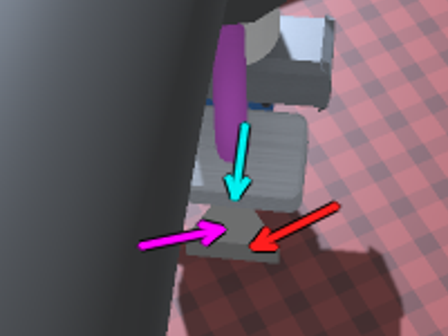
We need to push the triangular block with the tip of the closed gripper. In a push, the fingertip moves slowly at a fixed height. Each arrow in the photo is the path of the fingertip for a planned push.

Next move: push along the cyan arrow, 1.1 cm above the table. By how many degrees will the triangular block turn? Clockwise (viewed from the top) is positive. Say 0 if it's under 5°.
0

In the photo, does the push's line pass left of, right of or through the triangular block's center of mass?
Through it

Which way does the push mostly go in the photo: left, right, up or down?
down

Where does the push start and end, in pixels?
From (245, 125) to (235, 196)
